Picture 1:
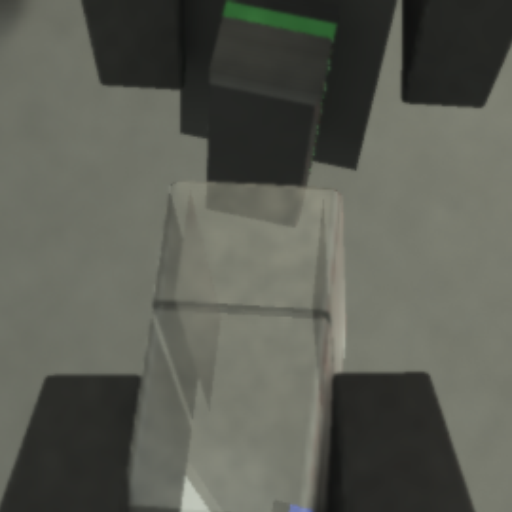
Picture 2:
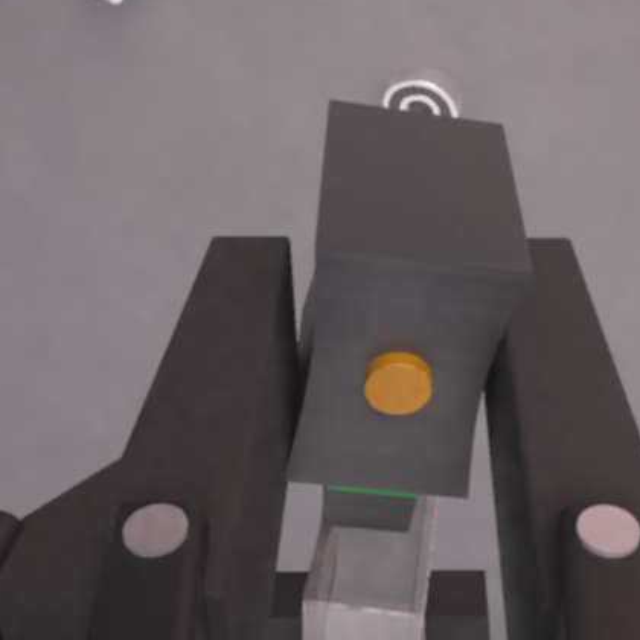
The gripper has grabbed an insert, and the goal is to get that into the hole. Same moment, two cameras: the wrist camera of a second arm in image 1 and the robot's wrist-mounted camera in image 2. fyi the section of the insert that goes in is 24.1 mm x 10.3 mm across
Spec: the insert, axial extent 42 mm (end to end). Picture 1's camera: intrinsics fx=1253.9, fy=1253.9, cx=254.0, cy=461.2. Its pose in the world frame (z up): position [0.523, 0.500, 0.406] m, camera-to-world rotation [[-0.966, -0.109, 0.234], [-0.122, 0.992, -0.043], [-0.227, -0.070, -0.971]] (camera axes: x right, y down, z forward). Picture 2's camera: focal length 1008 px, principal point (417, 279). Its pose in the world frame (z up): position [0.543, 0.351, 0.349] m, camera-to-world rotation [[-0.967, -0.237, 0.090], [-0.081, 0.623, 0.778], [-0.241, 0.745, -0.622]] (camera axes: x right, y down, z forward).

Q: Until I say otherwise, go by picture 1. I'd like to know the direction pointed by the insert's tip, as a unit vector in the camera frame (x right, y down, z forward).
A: [-0.20, 0.93, -0.31]

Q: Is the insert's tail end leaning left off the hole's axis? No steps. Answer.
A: No

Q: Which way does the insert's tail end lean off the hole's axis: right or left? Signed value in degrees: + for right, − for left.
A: 6

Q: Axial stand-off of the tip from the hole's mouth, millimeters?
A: 11.2 mm

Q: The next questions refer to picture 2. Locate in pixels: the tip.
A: (365, 458)

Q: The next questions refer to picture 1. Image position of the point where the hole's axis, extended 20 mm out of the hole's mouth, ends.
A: (286, 88)

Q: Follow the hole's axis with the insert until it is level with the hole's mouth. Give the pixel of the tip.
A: (243, 261)

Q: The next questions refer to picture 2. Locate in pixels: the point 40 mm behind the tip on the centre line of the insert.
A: (418, 189)

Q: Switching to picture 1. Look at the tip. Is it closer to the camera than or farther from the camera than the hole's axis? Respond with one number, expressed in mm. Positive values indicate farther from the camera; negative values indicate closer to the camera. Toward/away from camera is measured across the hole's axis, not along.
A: 0.2

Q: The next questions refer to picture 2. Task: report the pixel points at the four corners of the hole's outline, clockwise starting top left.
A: (350, 448), (430, 458), (411, 604), (317, 592)

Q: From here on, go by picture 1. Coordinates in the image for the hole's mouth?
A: (266, 263)

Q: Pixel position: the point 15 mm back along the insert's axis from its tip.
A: (285, 37)

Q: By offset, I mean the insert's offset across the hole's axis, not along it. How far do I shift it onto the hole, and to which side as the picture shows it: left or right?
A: 2.2 mm to the right

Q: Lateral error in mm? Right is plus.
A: -2.2 mm

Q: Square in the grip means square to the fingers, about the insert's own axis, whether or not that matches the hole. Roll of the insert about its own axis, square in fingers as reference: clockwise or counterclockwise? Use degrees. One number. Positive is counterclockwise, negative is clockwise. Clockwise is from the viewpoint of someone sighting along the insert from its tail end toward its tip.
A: 1

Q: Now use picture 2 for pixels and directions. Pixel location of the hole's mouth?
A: (378, 520)

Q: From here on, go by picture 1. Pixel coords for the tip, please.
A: (255, 161)

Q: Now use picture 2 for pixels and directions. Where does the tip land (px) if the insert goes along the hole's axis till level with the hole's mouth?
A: (361, 518)

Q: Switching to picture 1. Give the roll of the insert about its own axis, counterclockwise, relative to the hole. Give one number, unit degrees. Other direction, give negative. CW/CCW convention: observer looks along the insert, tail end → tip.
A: 8

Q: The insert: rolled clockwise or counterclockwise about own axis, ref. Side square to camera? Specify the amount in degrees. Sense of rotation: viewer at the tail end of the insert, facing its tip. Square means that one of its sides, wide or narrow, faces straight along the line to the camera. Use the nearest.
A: Clockwise, 4 degrees

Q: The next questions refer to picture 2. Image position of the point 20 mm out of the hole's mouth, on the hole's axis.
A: (386, 407)
